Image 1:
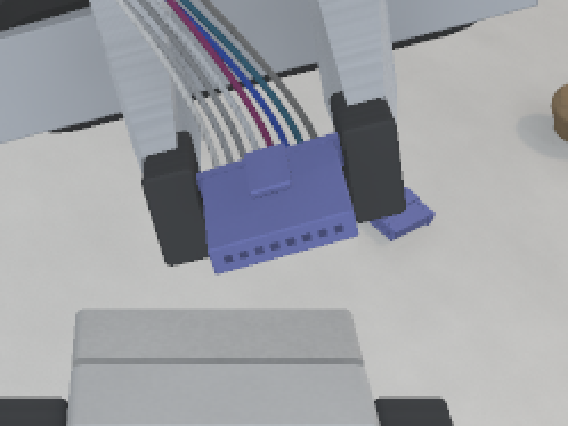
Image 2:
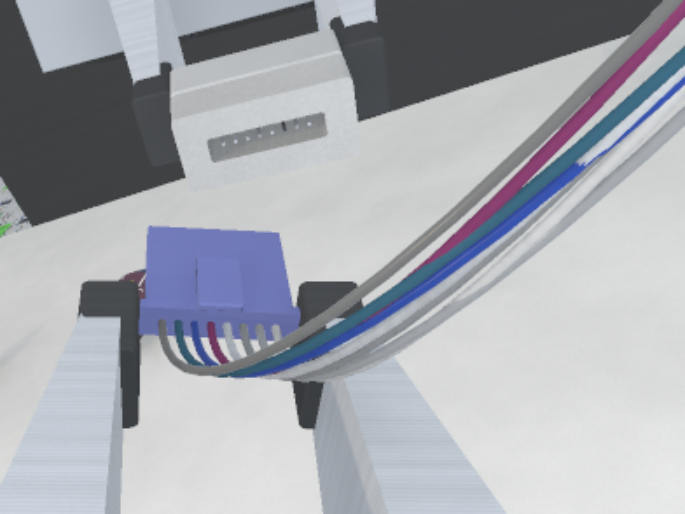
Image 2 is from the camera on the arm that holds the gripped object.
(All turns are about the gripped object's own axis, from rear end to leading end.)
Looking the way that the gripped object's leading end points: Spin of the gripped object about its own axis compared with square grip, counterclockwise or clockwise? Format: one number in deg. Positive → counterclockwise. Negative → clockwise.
-3
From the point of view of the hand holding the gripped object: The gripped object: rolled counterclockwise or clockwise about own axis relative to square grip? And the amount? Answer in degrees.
3° clockwise
